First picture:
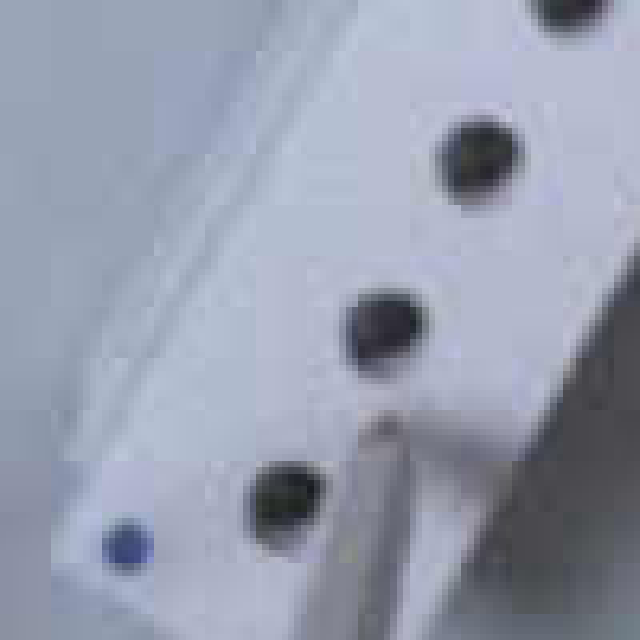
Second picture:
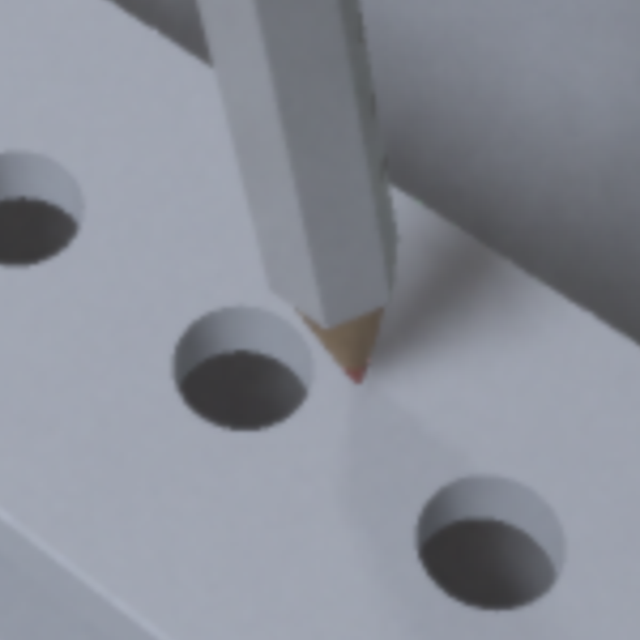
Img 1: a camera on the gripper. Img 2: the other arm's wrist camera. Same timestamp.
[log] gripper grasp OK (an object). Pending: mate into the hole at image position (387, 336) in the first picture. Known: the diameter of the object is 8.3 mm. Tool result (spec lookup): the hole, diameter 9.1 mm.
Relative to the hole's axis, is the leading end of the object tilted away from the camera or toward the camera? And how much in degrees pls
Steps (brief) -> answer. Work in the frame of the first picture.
Leading end at (390, 413)
30 mm back along its center line: (363, 529)
If it were straight, that would be at (412, 563)
The difference has a component of 38.5 px toward the camera
At about 11.97 px/mm, that's 38.5 / 11.97 = 3.2 mm
Its rear end leans asin(3.2 / 30) = 6° that way, so its leading end points away from the camera
Answer: 6 deg away
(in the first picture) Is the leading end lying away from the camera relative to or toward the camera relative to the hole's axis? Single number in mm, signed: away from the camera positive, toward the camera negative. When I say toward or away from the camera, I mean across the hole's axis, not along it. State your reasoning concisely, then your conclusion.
The first picture: leading end at (390, 413), hole at (387, 336)
The second picture: leading end at (357, 378), hole at (242, 367)
Let g be the gap along the axis, d the offset away from the first picture's camera, and s the offset to the right in the first picture
s ≈ -0.8 mm
In the first picture it looks 6.9 mm out along the axis: 0.36 g + 0.93 d = 6.9
In the second picture it looks -0.5 mm out along the axis: 0.49 g + 0.01 d + 0.87 s = -0.5
Solving: g = 0.3 mm, d = 7.3 mm
Answer: 7.3
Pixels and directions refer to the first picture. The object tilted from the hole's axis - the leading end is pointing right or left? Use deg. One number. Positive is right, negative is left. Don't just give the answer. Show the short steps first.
Leading end at (390, 413)
30 mm back along its center line: (363, 529)
If it were straight, that would be at (412, 563)
The difference has a component of 43.3 px left
At about 11.59 px/mm, that's 43.3 / 11.59 = 3.7 mm
Its rear end leans asin(3.7 / 30) = 7° that way, so its leading end points right
Answer: 7
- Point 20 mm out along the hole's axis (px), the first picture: (400, 424)
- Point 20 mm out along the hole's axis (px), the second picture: (242, 201)
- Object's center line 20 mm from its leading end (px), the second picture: (331, 250)
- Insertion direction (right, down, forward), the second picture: [0.10, 0.65, 0.75]
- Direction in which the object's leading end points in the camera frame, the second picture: [0.22, 0.54, 0.81]
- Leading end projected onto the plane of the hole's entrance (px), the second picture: (357, 379)
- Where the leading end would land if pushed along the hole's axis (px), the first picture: (390, 412)
